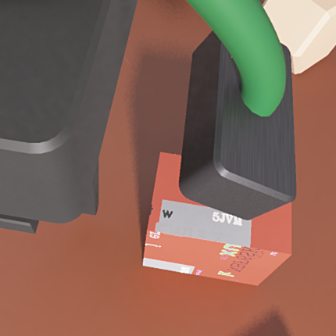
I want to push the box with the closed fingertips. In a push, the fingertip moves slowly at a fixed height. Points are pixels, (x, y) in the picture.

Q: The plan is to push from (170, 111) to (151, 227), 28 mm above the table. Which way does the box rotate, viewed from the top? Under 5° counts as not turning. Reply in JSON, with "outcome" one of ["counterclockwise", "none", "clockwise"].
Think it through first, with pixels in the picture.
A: In the picture, it goes mostly down.
The center of mass is at (211, 222).
The push's line passes left of the center of mass.
Pushing down, left of the center of mass, turns it counterclockwise.
Answer: {"outcome": "counterclockwise"}
